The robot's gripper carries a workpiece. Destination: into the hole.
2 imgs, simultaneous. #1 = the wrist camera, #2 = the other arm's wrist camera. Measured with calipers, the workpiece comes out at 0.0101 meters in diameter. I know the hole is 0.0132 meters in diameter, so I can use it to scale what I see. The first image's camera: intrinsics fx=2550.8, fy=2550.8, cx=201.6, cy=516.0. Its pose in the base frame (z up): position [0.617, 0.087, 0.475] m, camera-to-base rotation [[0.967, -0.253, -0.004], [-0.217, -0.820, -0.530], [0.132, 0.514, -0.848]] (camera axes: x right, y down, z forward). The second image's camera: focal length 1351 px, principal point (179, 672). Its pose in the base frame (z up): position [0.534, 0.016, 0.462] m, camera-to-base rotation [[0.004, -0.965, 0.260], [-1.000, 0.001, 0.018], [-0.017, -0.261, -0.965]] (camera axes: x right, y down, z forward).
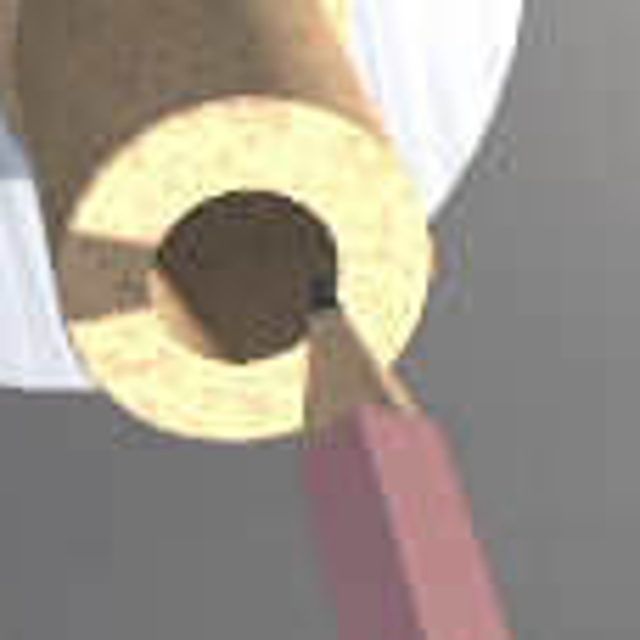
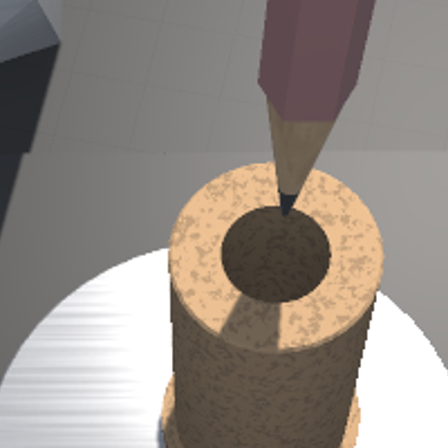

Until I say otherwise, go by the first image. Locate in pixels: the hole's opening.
(245, 278)
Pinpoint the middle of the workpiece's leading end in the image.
(318, 285)
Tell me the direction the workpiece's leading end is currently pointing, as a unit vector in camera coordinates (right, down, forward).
[-0.10, -0.55, 0.83]
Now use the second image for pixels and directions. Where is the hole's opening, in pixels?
(275, 253)
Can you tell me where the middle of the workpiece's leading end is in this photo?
(285, 211)
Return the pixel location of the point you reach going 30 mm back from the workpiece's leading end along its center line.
(314, 41)
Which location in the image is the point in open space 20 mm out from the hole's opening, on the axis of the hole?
(285, 147)
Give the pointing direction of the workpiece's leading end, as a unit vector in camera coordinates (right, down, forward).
[-0.02, 0.22, 0.98]
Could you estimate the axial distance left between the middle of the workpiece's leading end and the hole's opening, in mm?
2 mm
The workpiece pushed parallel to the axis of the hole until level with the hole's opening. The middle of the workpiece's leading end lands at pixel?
(284, 219)
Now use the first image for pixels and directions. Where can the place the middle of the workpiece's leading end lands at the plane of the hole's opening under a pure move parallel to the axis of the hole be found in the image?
(314, 275)
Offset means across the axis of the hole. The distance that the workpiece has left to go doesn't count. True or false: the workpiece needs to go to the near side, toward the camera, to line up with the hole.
True
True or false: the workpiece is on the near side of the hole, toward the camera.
False
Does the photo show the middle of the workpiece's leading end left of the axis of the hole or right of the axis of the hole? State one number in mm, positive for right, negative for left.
5
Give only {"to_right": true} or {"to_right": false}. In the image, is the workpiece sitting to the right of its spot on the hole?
{"to_right": true}
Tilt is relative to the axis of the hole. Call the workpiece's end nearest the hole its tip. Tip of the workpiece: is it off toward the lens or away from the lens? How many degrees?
Toward the lens, 2°
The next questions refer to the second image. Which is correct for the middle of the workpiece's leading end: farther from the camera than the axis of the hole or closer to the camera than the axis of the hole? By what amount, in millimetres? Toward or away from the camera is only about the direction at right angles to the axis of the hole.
farther, 5 mm
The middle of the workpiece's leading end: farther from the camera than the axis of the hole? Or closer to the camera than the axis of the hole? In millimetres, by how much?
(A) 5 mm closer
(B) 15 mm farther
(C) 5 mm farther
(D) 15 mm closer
C
